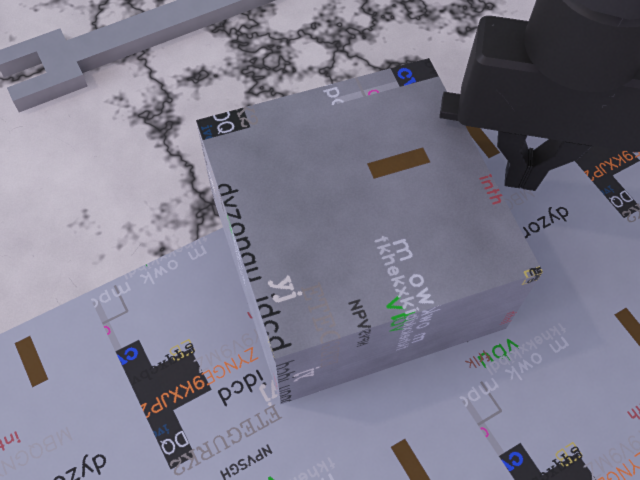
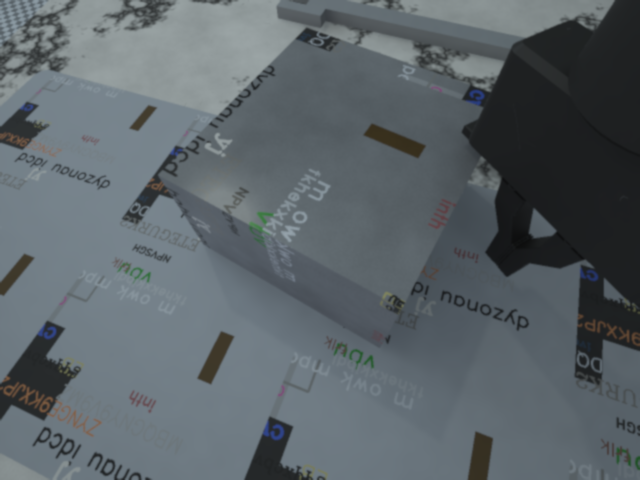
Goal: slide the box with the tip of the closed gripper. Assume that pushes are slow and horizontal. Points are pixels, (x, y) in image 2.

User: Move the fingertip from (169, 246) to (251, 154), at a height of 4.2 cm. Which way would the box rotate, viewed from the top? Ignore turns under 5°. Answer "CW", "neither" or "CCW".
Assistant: CW
